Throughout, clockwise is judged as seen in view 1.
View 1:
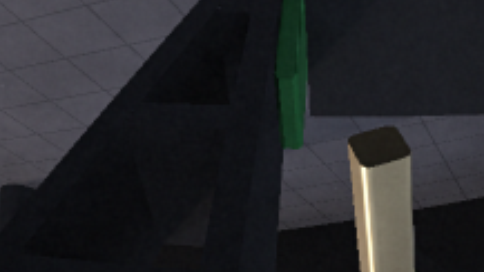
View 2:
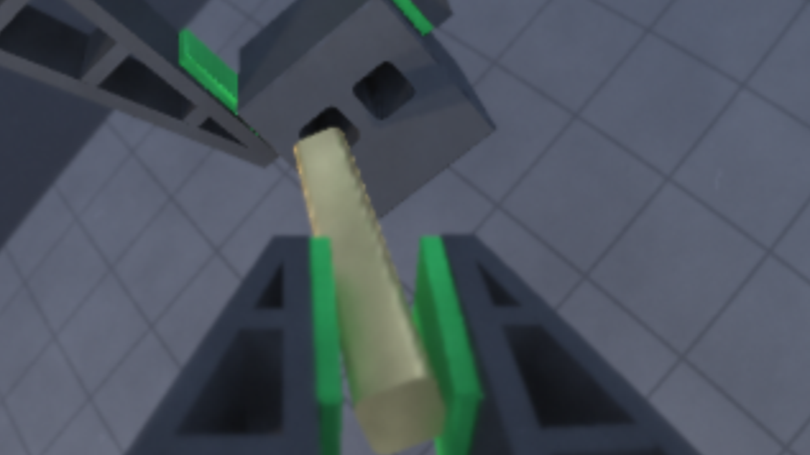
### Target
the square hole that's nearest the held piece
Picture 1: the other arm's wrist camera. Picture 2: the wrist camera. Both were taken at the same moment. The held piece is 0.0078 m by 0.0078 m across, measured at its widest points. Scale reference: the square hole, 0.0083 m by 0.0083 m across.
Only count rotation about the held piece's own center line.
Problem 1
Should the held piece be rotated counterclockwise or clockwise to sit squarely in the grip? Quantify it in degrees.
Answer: Counterclockwise, 22 degrees
